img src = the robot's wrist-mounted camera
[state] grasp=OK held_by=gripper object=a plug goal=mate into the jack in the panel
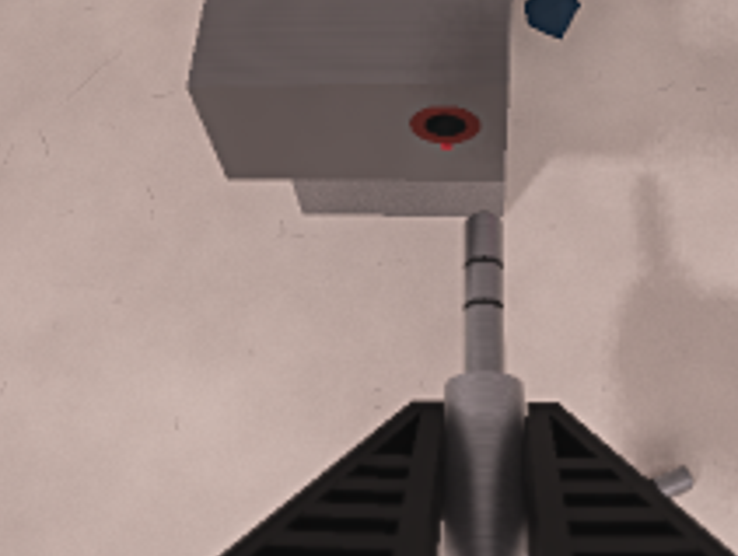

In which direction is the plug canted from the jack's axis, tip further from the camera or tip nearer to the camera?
further

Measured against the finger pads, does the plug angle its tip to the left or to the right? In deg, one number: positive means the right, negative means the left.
-1

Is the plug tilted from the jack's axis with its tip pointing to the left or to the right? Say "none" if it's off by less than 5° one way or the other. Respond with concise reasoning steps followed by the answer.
Tip at (483, 219)
50 mm back along its center line: (484, 515)
If it were straight, that would be at (478, 523)
The difference has a component of 4.8 px to the right
At about 6.93 px/mm, that's 4.8 / 6.93 = 0.7 mm
Its tail end leans asin(0.7 / 50) = 1° that way, so its tip points to the left
Answer: none

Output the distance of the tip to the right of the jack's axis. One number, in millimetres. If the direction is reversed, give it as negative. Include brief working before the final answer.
Tip at (483, 219), jack at (445, 125)
Gap along the axis ≈ 12.9 mm
Pushed straight in, it lands at (484, 151)
Its miss has a component of 39.9 px to the right
Scale that way ≈ 6.02 px/mm
Offset = 39.9 / 6.02 = 6.6 mm
Answer: 6.6

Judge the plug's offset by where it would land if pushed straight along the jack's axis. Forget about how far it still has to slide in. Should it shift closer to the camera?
Yes

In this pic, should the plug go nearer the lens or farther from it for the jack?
Nearer

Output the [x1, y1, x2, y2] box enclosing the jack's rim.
[424, 114, 466, 136]

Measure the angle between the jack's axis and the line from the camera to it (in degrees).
58

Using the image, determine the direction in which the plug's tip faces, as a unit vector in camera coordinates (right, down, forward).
[0.00, -0.87, 0.49]
